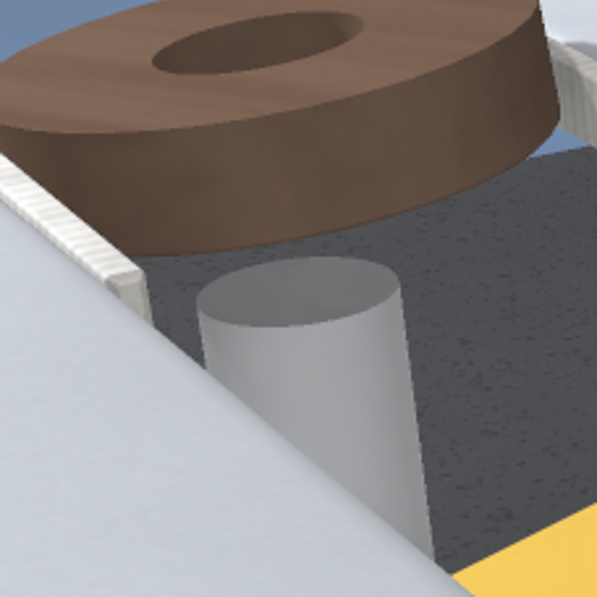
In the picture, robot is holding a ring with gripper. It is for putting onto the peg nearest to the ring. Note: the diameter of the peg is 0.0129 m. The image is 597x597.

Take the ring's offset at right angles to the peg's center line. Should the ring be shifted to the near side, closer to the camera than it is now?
Yes

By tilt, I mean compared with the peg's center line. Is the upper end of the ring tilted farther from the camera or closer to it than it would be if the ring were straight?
farther

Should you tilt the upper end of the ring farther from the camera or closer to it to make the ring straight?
closer

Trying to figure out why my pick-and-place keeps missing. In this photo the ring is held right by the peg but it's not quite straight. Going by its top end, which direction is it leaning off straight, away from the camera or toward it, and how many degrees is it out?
Away from the camera, 1.7°

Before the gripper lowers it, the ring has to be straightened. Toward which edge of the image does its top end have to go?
Right
